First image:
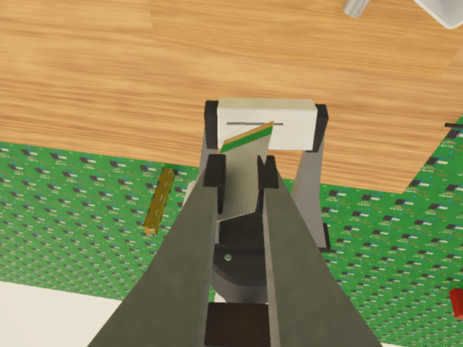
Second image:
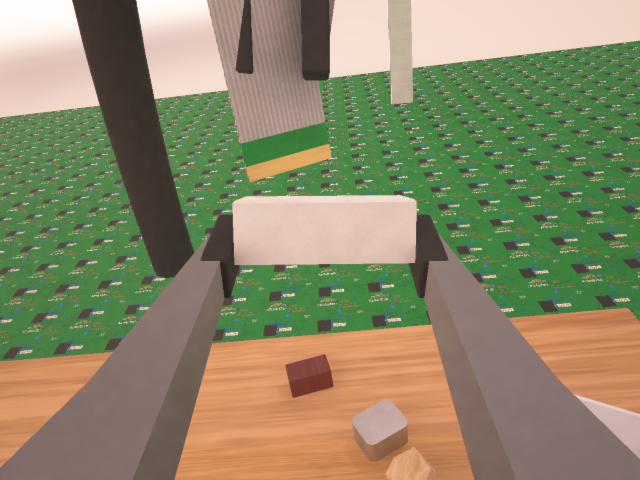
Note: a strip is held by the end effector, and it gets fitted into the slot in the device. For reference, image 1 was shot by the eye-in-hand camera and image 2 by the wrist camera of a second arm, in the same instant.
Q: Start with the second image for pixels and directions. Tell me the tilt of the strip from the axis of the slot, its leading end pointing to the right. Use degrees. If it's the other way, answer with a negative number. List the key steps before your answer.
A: Leading end at (292, 169)
30 mm back along its center line: (268, 51)
If it were straight, that would be at (290, 52)
The difference has a component of 20.8 px to the left
At about 3.96 px/mm, that's 20.8 / 3.96 = 5.3 mm
Its rear end leans asin(5.3 / 30) = 10° that way, so its leading end points to the right
=> 10
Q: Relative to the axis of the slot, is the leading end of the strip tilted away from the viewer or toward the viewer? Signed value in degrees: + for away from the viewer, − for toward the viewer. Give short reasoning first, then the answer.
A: If it were straight, the strip would be seen about 90° from end-on
It's seen about 79° from end-on
Its rear end leans 90 - 79 = 11° toward the viewer, so its leading end points away from the viewer
=> 11
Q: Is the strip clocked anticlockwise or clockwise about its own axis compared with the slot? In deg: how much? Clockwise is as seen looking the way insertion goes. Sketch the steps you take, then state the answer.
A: Across its leading end, its midline runs from (250, 181) to (329, 158)
Matched to the slot, that would run from (247, 177) to (337, 161)
So it's rolled about 31° anticlockwise
=> anticlockwise, 31 degrees
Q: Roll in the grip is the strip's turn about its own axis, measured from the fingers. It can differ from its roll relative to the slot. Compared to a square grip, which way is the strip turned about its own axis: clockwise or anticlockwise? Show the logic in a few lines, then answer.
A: Across its leading end, its midline runs from (250, 181) to (329, 158)
Square in the fingers, that would run from (247, 177) to (337, 161)
So it's rolled about 32° anticlockwise
=> anticlockwise
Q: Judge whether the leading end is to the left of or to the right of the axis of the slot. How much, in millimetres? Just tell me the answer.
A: left, 3.2 mm
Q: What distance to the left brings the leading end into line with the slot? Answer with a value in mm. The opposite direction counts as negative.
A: -3.2
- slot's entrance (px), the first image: (254, 124)
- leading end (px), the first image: (248, 131)
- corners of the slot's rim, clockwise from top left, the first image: (226, 122), (283, 123), (283, 125), (226, 124)
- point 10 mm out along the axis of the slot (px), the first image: (255, 132)
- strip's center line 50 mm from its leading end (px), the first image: (223, 215)
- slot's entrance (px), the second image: (304, 197)
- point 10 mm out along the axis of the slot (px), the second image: (303, 160)
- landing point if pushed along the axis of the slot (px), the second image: (292, 197)
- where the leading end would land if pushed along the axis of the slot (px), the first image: (248, 125)
